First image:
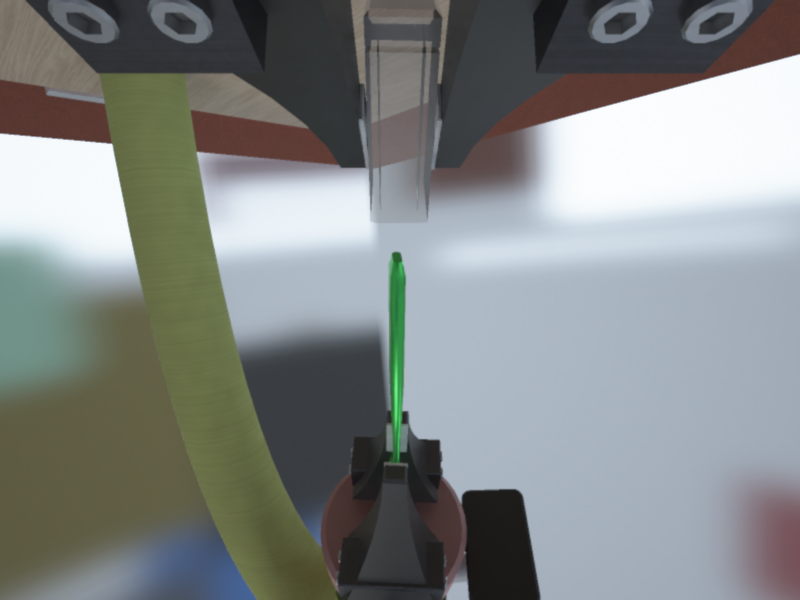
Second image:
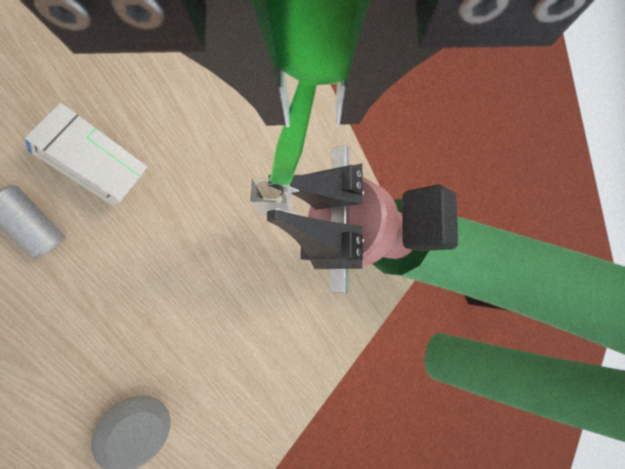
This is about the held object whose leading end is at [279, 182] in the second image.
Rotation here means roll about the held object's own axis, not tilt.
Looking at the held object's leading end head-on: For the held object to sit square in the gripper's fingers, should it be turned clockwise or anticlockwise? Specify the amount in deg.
8° clockwise
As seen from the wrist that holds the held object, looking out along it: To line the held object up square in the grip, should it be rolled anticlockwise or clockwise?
anticlockwise
